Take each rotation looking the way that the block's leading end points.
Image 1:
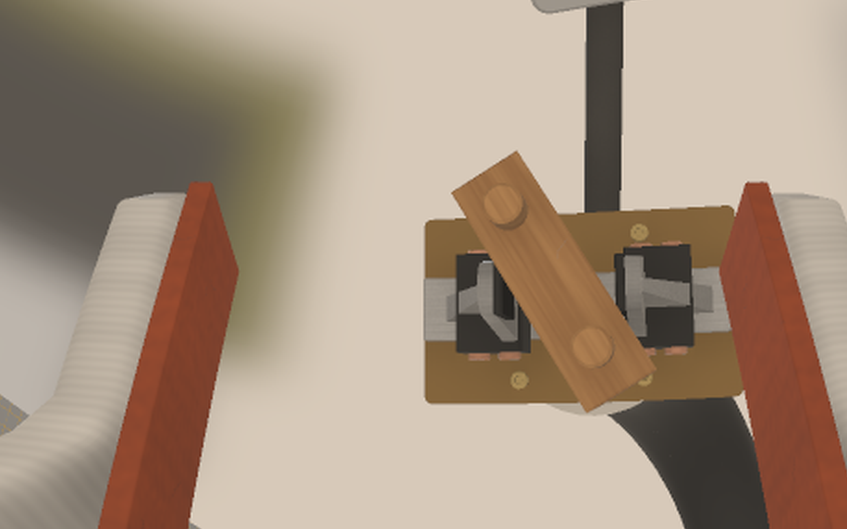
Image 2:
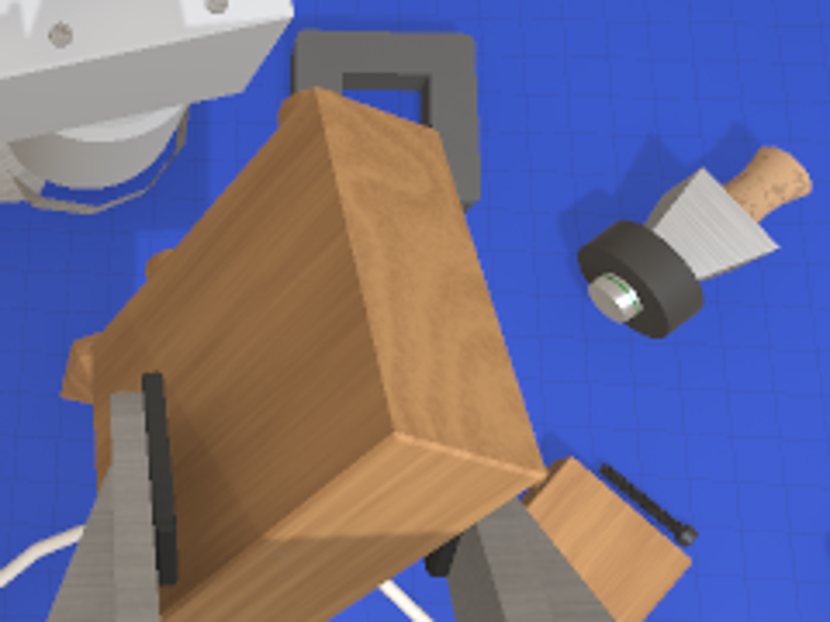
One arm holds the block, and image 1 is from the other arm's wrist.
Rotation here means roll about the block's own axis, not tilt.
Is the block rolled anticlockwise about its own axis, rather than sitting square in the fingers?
no
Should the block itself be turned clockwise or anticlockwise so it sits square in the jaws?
anticlockwise
